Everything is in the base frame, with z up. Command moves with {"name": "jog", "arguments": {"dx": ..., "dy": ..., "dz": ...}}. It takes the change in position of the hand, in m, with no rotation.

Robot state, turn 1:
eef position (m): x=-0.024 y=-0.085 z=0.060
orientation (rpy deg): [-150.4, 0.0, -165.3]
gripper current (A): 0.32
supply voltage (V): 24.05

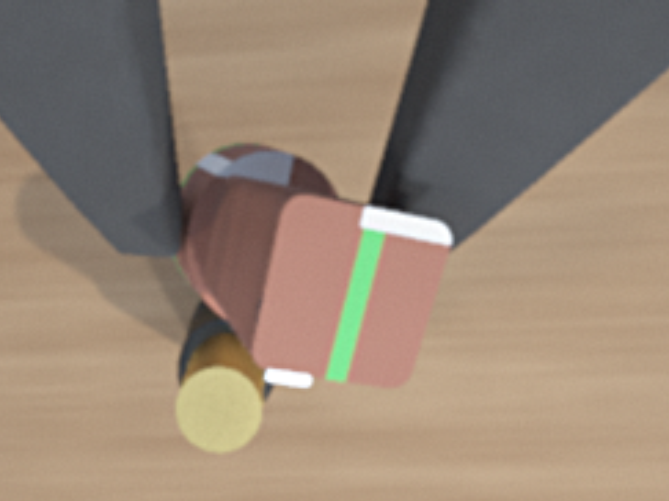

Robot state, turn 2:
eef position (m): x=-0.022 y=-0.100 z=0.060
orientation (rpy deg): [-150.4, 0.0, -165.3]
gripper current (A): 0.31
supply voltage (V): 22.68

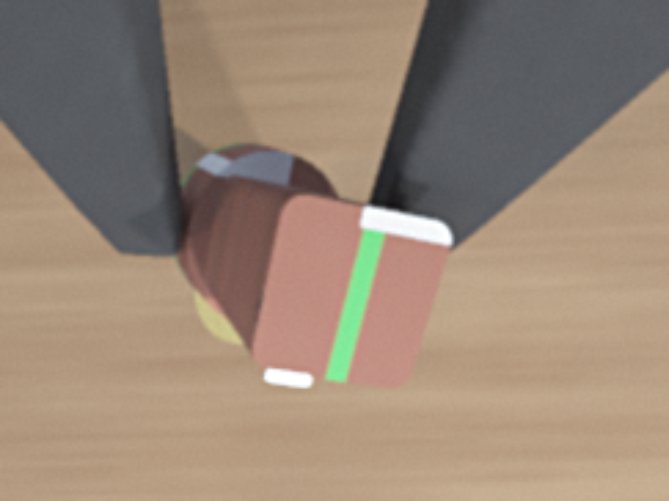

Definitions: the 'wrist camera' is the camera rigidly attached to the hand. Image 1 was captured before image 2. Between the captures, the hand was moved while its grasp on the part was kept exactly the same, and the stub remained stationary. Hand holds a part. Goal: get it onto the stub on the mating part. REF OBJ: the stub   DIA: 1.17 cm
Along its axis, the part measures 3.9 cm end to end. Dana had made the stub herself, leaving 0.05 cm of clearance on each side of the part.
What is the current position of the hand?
x=-0.022 y=-0.100 z=0.060
